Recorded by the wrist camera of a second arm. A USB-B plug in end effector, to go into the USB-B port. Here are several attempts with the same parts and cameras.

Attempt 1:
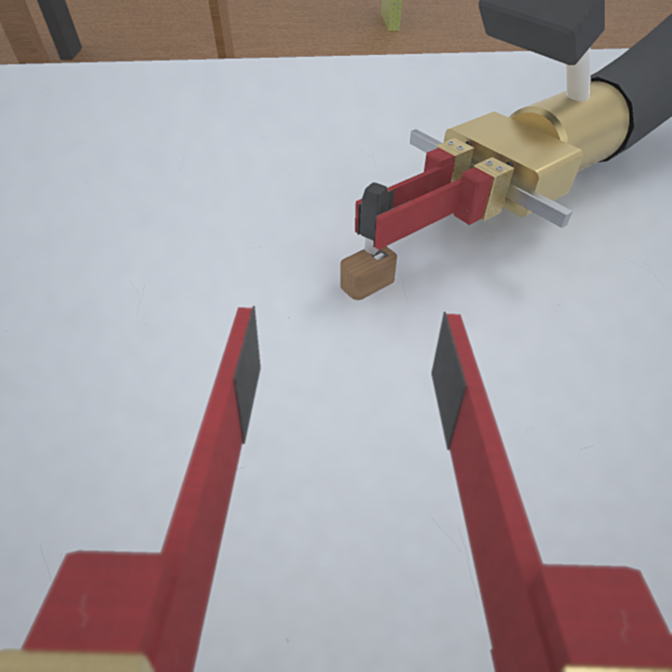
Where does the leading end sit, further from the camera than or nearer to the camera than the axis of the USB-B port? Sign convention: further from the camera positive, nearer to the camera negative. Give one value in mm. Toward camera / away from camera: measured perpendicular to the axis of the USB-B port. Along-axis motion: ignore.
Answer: 2
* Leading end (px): (371, 249)
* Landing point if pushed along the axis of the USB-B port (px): (371, 252)
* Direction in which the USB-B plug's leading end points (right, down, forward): [0.00, 0.67, 0.75]

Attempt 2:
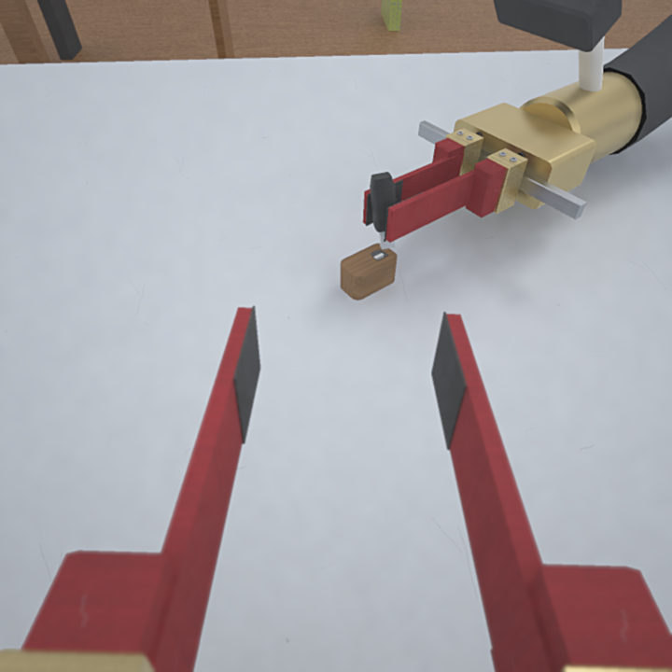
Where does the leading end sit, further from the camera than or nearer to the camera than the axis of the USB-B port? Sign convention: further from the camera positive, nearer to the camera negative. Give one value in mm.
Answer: -2
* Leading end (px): (387, 245)
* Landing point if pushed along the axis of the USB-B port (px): (386, 257)
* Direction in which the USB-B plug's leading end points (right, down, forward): [0.14, 0.79, 0.59]

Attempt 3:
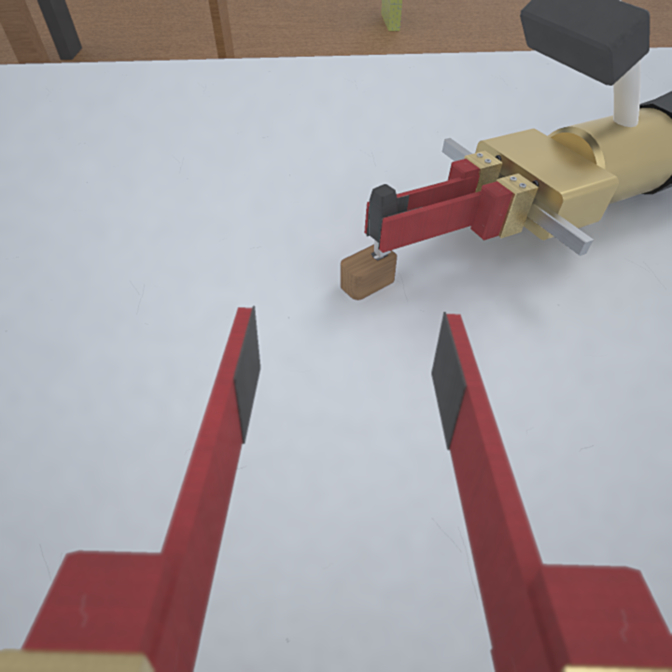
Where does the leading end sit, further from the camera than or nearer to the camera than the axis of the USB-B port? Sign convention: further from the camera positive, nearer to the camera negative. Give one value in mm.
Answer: -2
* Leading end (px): (381, 252)
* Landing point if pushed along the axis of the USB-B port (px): (381, 257)
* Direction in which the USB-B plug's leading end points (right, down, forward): [0.04, 0.66, 0.75]

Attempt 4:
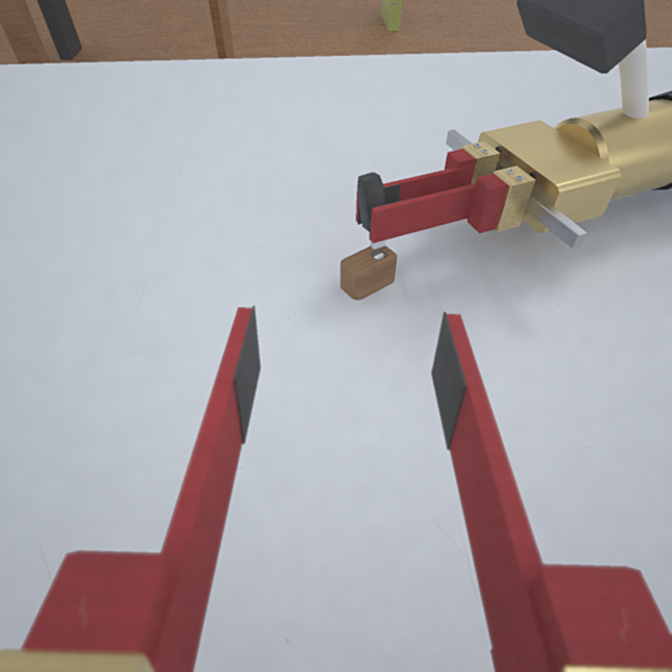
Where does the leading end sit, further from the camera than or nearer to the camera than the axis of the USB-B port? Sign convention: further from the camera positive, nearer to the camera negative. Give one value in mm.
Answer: -1
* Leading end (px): (377, 245)
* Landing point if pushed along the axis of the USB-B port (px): (376, 255)
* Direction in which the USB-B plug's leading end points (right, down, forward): [0.16, 0.79, 0.59]

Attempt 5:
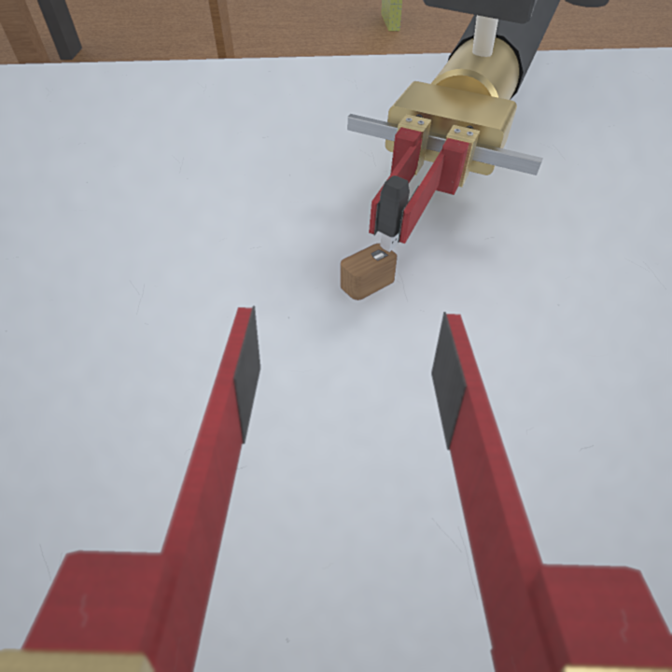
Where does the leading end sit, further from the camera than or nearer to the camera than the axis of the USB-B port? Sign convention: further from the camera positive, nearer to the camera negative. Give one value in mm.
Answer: -6
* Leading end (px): (388, 246)
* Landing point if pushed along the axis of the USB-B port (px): (386, 261)
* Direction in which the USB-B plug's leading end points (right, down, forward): [-0.02, 0.64, 0.77]

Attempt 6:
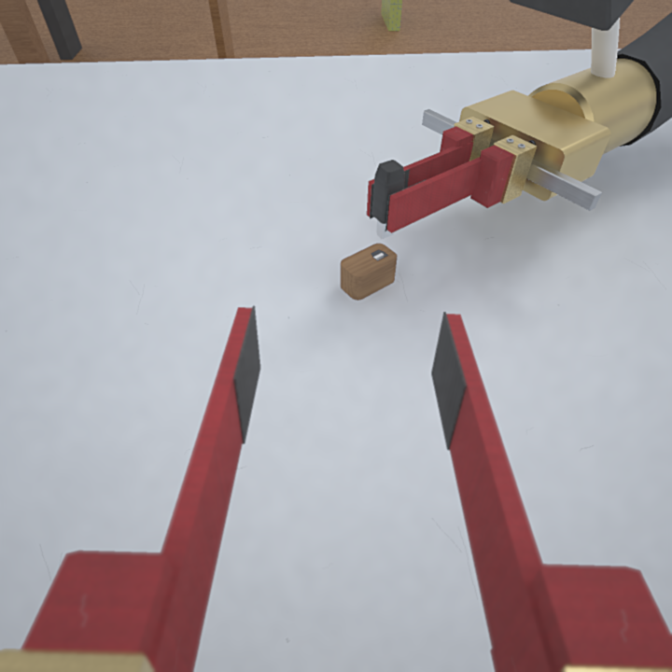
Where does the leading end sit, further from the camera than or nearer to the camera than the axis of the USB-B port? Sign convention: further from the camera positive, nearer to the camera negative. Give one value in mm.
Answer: -7
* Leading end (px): (383, 234)
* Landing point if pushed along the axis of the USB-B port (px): (381, 262)
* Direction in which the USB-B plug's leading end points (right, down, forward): [-0.01, 0.65, 0.76]

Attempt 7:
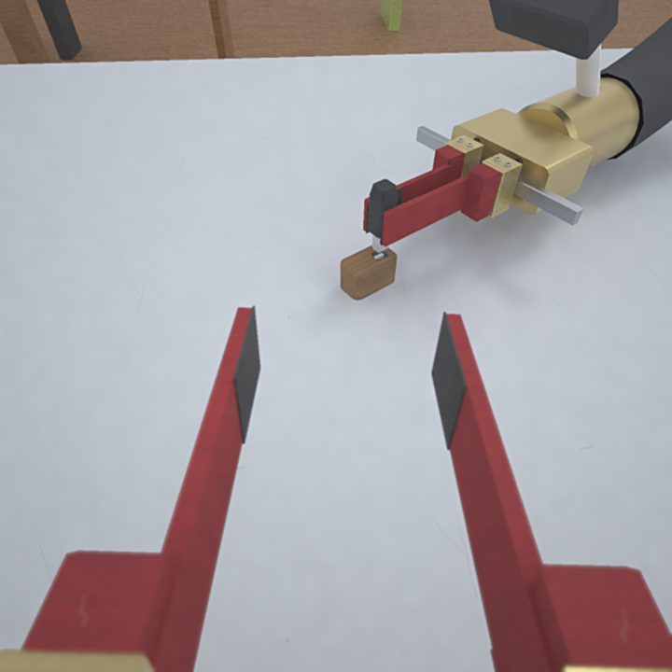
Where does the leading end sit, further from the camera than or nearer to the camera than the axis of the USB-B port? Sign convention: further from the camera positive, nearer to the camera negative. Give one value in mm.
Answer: 0
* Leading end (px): (379, 247)
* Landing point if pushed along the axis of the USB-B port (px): (378, 254)
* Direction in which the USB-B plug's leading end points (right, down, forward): [0.00, 0.67, 0.75]

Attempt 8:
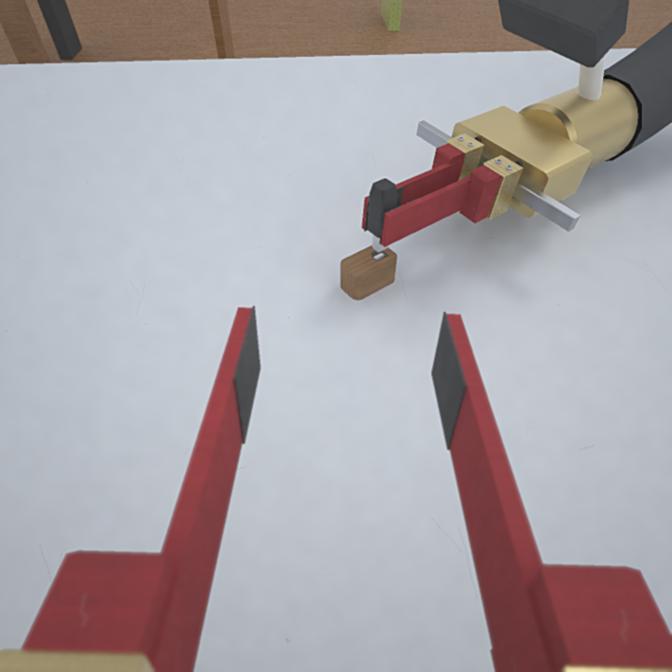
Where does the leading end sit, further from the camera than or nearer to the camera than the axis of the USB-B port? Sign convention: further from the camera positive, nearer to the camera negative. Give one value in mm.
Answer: 0
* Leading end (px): (379, 247)
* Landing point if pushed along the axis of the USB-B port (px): (378, 254)
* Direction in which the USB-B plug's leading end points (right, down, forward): [0.01, 0.66, 0.75]
